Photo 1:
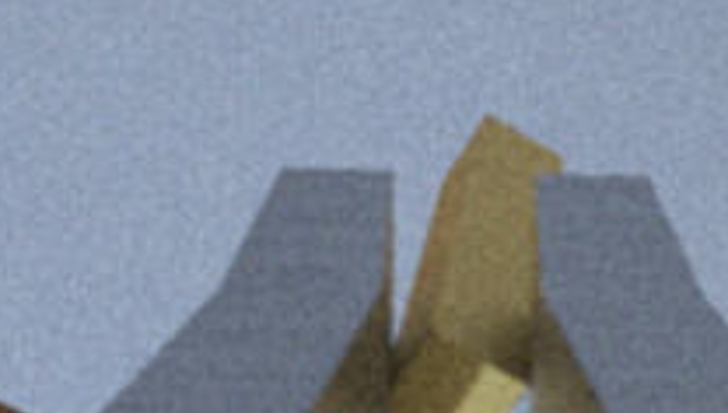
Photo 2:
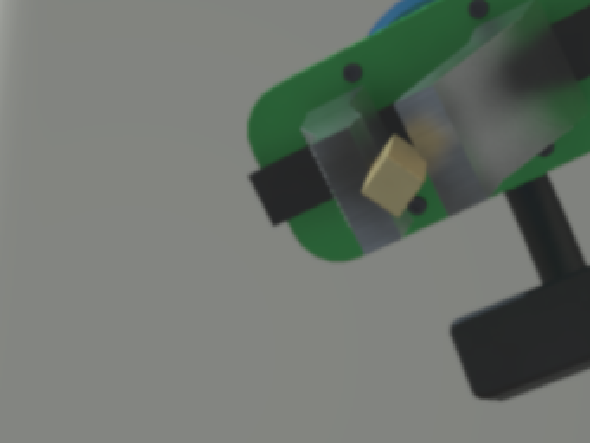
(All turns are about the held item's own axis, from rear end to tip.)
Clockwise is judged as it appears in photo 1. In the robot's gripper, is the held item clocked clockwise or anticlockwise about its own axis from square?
clockwise
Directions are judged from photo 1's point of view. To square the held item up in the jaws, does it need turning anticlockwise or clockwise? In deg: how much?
29° anticlockwise
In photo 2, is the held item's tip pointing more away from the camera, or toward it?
toward
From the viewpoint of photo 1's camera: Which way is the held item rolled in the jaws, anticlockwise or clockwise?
clockwise
